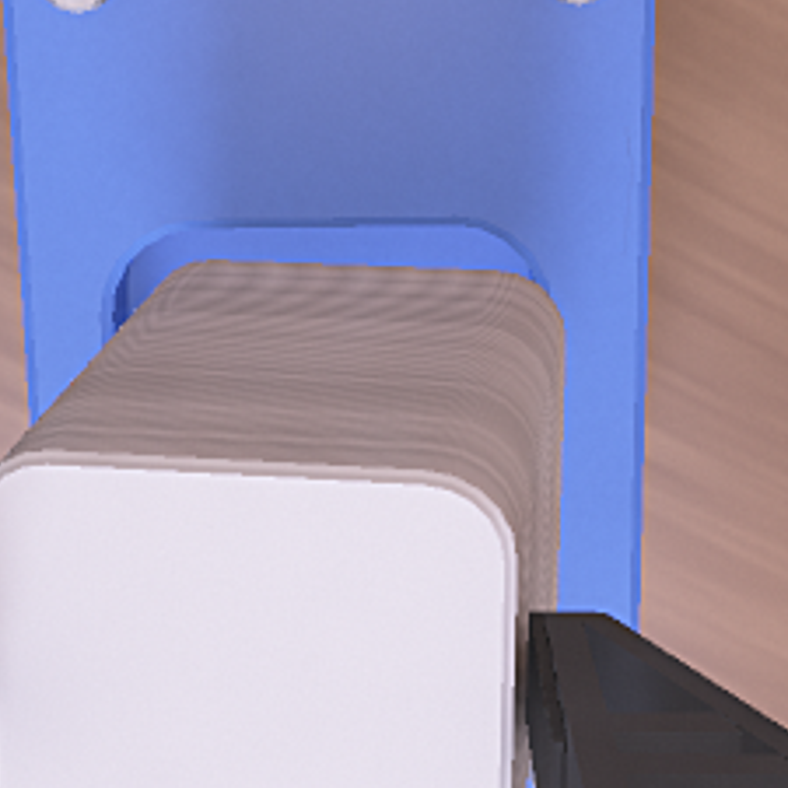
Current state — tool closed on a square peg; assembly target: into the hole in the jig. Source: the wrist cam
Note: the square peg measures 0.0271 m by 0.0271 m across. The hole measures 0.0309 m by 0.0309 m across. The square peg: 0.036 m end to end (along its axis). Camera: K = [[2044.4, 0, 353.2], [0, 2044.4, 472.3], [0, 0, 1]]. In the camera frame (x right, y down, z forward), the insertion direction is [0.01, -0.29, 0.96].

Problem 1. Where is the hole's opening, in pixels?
(328, 438)
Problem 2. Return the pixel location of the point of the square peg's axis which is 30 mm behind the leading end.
(263, 665)
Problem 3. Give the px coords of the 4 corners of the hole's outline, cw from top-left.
(106, 232), (542, 225), (538, 633), (127, 638)
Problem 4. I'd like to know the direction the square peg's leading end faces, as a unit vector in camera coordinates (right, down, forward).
[0.16, -0.36, 0.92]
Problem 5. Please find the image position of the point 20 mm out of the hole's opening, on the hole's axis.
(321, 523)
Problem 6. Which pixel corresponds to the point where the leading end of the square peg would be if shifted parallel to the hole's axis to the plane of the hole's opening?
(358, 404)
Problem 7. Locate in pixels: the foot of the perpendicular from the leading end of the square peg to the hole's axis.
(323, 498)
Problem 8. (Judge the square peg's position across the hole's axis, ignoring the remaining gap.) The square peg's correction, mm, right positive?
-2.0 mm
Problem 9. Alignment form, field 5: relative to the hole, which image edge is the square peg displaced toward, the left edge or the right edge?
Right edge
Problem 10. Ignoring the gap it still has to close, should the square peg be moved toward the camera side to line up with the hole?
No
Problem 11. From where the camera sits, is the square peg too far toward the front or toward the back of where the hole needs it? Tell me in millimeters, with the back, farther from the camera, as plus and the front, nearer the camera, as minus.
-2.7 mm
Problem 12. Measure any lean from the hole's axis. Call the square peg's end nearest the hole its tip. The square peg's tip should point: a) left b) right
a
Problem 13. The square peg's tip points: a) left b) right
b
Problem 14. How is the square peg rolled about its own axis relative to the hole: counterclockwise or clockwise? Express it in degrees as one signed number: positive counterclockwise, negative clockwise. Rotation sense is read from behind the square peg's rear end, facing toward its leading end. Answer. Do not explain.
-1
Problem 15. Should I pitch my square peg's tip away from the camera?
Yes.
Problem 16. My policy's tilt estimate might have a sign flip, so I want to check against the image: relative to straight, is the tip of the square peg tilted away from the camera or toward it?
The tip is tilted toward the camera.
